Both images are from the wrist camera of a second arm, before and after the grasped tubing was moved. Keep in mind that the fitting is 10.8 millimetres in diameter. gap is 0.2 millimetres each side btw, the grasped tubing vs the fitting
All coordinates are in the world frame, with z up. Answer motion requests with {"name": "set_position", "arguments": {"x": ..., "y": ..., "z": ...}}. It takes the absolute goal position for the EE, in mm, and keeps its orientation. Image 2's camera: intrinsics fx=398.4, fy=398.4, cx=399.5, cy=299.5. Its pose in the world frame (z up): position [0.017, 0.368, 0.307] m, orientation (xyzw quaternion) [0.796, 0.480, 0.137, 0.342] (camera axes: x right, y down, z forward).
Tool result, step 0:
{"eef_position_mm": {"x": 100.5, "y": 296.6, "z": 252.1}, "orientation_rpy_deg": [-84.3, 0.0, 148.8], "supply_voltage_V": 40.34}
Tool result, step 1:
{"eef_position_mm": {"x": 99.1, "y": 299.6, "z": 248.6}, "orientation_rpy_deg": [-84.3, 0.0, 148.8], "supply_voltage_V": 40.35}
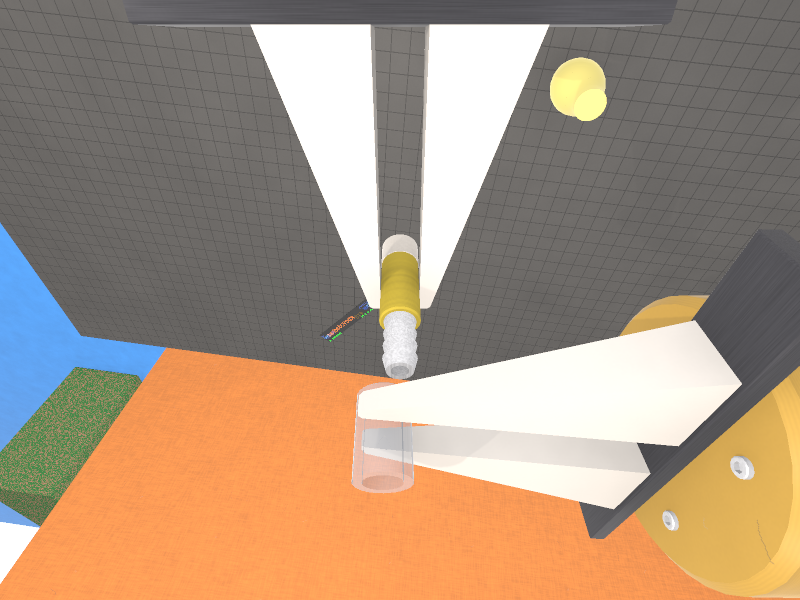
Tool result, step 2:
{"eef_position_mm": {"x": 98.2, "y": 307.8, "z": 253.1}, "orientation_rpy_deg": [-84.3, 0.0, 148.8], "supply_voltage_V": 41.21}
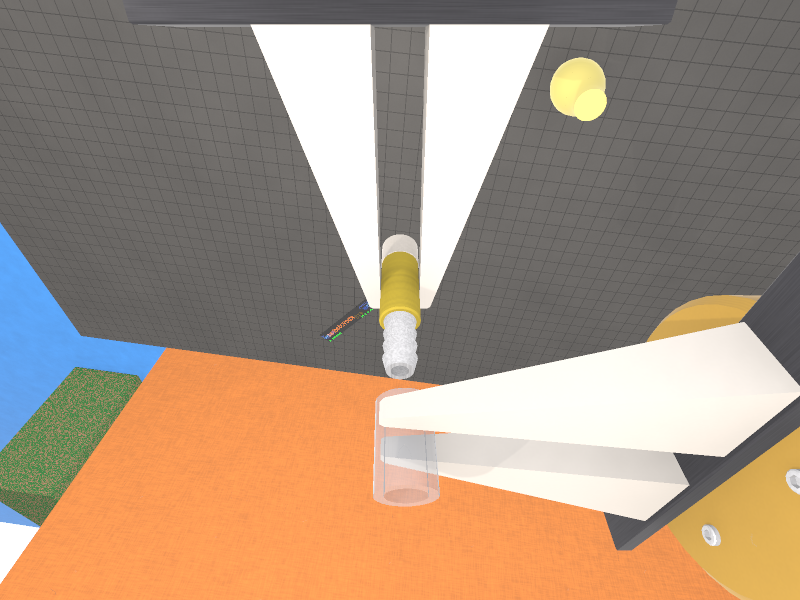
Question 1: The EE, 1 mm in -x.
{"name": "set_position", "arguments": {"x": 97.2, "y": 307.8, "z": 253.1}}
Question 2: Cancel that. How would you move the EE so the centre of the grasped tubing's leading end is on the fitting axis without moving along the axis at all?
{"name": "set_position", "arguments": {"x": 93.6, "y": 309.2, "z": 253.4}}
